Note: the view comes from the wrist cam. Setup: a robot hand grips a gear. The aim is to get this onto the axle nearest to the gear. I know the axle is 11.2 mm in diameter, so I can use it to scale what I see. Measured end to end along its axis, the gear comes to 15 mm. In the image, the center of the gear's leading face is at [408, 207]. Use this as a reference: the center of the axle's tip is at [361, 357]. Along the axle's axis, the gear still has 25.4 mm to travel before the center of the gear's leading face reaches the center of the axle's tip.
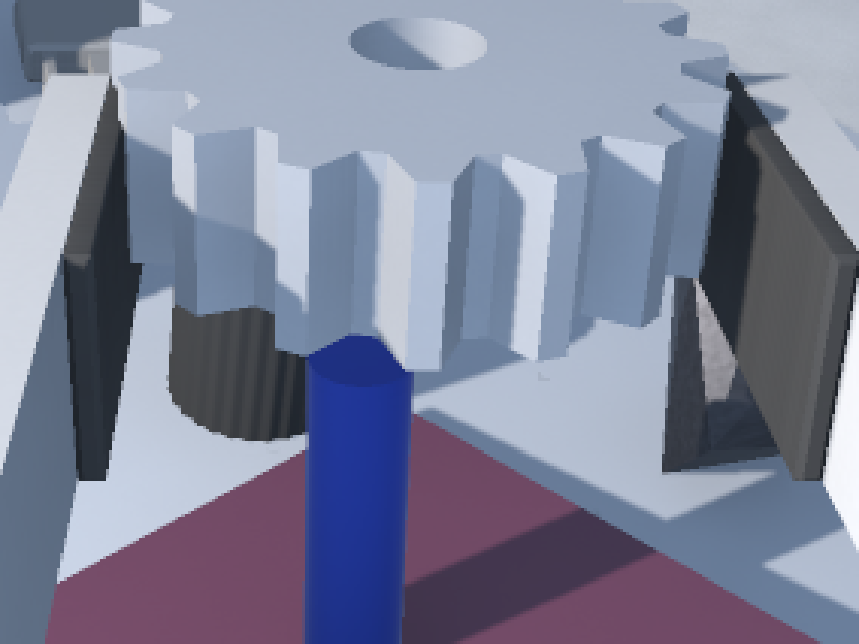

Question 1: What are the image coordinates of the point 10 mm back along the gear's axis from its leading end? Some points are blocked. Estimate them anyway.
[414, 103]
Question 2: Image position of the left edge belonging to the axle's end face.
[307, 355]
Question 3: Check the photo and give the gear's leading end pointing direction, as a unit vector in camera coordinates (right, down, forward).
[-0.01, 0.88, 0.47]
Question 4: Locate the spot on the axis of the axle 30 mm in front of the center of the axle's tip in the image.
[368, 88]
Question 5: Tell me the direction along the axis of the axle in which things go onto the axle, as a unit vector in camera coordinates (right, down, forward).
[0.00, 0.89, 0.45]
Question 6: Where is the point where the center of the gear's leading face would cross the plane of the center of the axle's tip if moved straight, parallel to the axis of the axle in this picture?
[398, 447]
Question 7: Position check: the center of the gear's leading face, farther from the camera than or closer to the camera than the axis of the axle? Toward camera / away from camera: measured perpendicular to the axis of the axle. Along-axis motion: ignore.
Closer
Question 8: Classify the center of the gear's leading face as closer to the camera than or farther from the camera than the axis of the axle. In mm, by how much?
15.9 mm closer
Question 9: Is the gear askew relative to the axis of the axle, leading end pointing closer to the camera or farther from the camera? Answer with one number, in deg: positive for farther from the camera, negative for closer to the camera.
1
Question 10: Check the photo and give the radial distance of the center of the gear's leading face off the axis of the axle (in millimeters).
16.4
